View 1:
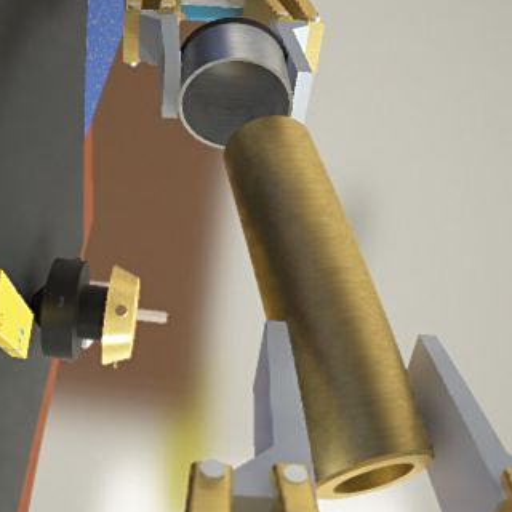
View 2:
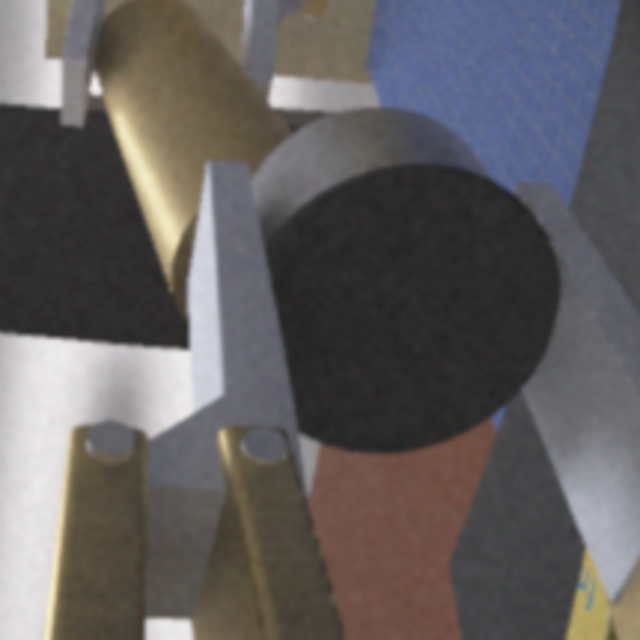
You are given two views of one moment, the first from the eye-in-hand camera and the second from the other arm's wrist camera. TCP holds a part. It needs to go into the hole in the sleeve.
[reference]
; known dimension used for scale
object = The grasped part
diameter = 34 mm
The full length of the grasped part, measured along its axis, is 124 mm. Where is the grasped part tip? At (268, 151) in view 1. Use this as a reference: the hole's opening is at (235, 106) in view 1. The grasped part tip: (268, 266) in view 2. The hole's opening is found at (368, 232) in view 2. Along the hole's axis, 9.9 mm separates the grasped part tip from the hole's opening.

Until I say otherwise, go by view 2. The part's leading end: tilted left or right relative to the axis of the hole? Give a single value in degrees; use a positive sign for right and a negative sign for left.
8
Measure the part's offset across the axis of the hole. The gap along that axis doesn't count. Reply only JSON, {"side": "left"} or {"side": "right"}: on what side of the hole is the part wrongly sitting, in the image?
{"side": "left"}
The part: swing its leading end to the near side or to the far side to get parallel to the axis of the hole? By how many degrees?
4° to the near side
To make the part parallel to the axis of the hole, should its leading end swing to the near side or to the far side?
Near side
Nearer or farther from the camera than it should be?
farther
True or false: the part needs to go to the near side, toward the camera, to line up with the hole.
True
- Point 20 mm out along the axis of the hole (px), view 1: (238, 140)
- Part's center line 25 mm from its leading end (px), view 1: (285, 199)
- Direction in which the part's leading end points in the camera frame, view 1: [-0.15, -0.80, 0.59]
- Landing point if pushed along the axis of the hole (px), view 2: (274, 294)
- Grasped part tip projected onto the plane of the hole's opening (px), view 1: (266, 135)
